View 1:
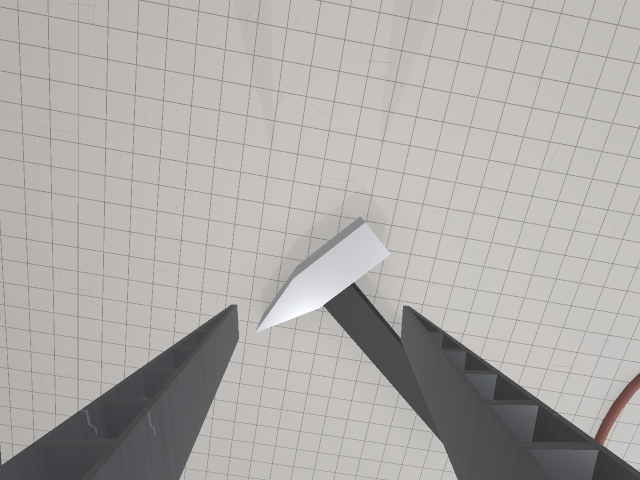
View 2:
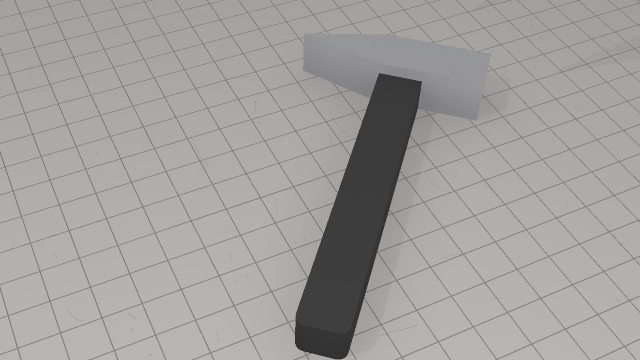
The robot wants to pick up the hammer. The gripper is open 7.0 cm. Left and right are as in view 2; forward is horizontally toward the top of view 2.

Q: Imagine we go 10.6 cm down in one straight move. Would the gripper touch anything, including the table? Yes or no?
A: Yes
